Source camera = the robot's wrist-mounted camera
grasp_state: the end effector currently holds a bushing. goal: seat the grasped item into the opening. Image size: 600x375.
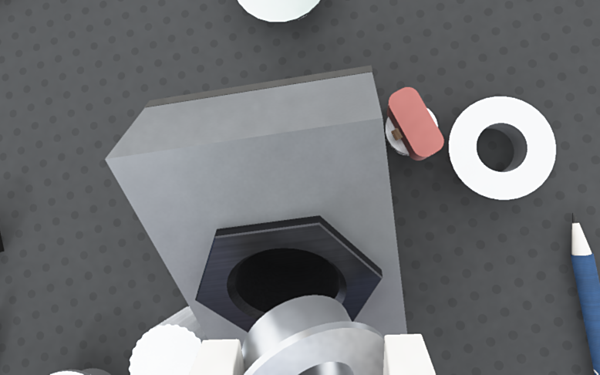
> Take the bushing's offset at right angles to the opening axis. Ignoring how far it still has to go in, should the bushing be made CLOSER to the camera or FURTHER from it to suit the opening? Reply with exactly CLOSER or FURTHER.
CLOSER

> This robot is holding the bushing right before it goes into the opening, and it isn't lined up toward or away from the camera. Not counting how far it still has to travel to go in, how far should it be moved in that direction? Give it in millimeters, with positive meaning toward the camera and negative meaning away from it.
+5.8 mm

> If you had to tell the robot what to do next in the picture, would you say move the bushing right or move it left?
I'd say move it left.

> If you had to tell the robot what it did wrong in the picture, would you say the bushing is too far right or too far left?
I'd say it's too far right.

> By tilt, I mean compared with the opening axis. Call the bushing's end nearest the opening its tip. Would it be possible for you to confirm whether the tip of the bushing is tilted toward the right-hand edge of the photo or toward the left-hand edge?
It is tilted toward the left-hand edge.

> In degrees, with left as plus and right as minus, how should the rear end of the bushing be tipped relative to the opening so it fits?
+20°

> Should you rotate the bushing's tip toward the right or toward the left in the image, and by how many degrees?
Toward the right, 20°

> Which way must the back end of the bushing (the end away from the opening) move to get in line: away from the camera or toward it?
Away from the camera

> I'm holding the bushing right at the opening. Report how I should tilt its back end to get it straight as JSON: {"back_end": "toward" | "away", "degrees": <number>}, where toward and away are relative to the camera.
{"back_end": "away", "degrees": 8}

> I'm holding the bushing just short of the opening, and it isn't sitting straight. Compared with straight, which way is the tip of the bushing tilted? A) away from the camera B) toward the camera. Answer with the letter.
A
